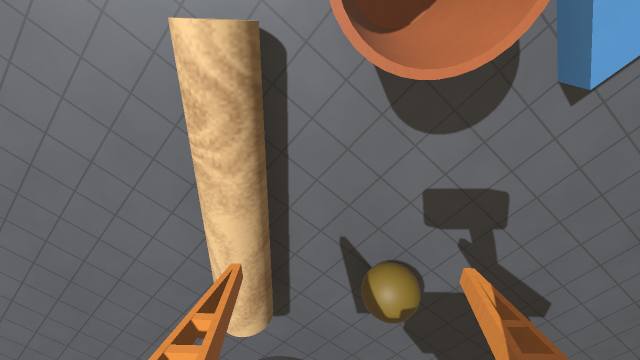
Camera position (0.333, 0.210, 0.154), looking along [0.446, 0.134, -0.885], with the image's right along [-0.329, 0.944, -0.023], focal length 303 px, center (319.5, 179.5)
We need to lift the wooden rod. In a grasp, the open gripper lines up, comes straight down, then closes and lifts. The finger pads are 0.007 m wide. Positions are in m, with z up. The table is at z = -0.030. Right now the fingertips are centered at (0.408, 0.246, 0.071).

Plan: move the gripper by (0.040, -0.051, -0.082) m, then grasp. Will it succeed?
Yes.
